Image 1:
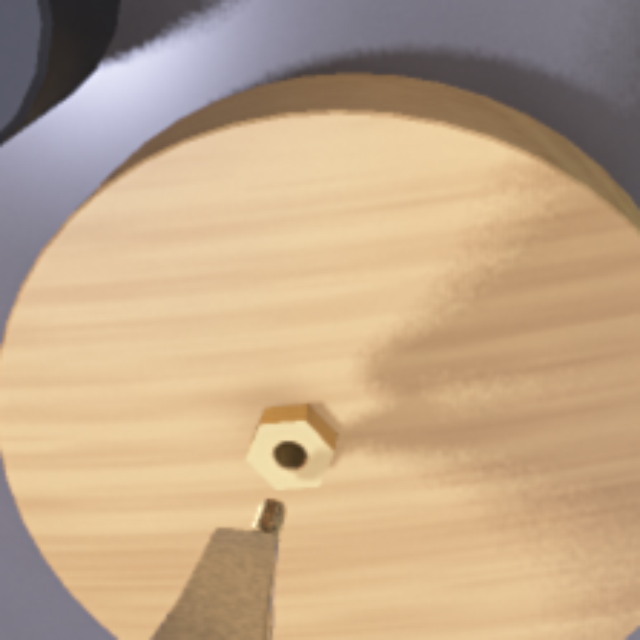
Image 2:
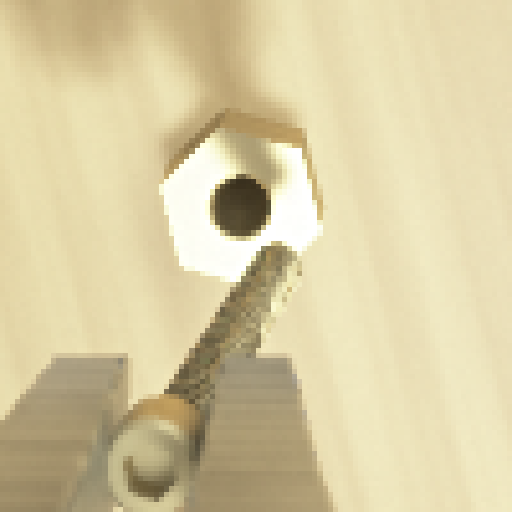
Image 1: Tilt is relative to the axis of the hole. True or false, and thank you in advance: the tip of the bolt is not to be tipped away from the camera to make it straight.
True

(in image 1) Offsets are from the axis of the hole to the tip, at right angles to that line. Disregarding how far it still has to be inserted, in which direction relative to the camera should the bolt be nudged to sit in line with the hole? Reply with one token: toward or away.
toward

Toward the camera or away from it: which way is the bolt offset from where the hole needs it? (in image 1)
Away

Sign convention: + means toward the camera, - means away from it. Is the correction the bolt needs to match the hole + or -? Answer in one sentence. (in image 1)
The correction is +.
